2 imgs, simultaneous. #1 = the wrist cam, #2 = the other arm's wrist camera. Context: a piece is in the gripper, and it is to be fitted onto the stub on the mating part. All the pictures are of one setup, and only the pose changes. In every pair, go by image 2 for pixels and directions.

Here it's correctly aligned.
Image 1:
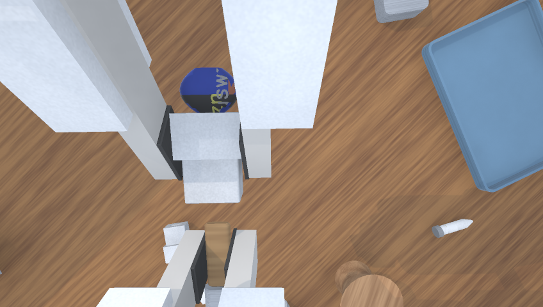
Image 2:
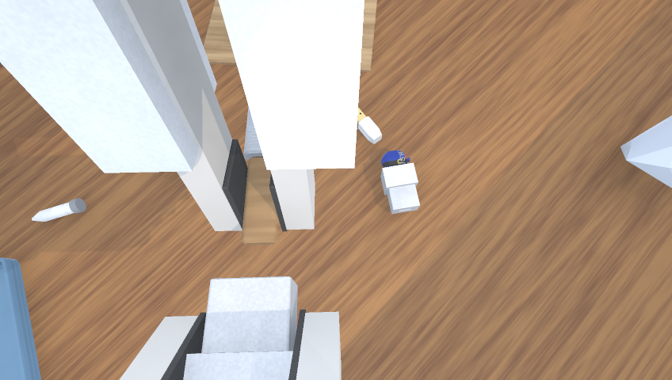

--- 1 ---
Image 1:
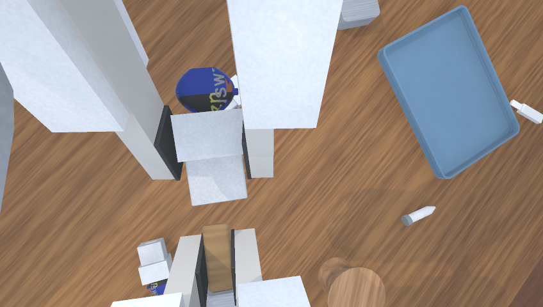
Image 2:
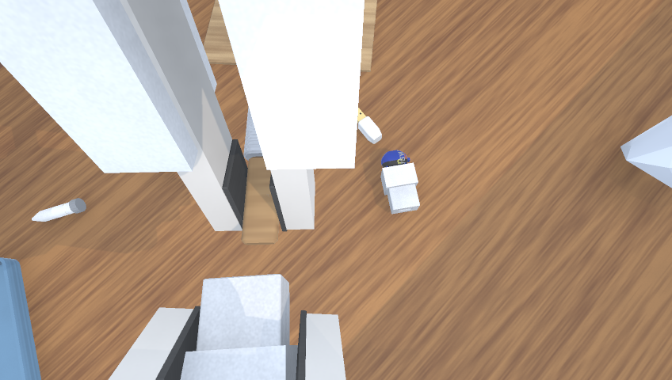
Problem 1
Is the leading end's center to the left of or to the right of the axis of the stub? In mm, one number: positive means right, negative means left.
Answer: -2.2
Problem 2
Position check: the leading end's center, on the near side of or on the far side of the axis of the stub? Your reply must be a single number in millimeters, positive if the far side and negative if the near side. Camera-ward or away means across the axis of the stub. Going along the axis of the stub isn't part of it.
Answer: 3.1
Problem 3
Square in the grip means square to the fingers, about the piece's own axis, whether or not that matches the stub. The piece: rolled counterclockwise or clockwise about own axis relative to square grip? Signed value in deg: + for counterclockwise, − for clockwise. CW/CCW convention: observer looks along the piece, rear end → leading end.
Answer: 9
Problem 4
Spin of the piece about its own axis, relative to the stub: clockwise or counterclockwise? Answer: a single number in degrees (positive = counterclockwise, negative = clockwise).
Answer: 1
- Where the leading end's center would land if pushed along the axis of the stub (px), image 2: [251, 246]

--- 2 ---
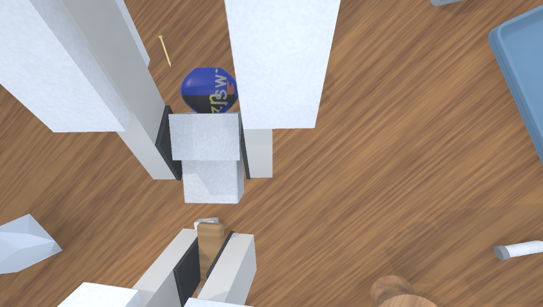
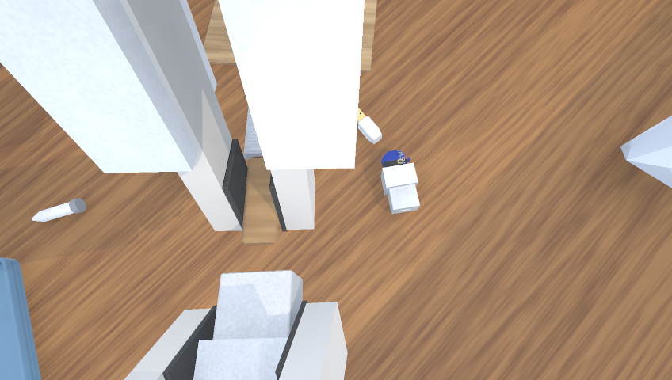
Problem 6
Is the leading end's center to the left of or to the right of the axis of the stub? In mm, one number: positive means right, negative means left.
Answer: 1.9
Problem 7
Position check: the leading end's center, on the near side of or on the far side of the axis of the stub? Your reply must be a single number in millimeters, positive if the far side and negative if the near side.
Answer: 7.1
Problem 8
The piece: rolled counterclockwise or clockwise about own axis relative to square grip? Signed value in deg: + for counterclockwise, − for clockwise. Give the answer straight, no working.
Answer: -5
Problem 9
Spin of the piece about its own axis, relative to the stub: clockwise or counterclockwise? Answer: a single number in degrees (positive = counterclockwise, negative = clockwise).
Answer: 7
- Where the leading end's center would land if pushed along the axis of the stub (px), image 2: [265, 250]
